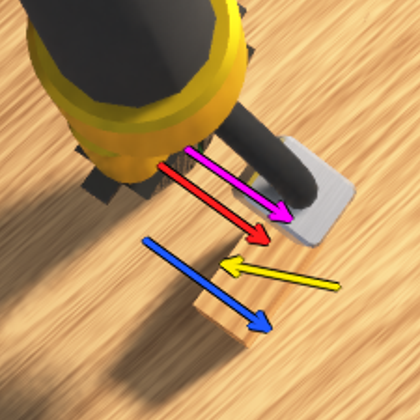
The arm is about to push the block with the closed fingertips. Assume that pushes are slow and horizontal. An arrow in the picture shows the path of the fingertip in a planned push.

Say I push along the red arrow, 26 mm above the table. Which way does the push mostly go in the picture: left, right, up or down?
right

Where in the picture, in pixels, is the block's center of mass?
(259, 274)

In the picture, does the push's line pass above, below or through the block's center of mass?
Above it

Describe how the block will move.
It slides, and turns clockwise by about 15° (seen from above).
